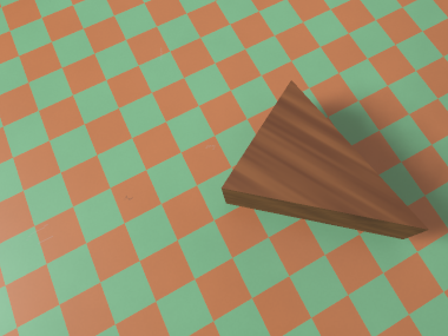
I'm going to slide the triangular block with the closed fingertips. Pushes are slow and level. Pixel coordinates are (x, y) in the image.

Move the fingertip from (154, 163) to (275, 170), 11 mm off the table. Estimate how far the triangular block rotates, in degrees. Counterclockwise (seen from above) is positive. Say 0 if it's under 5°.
0
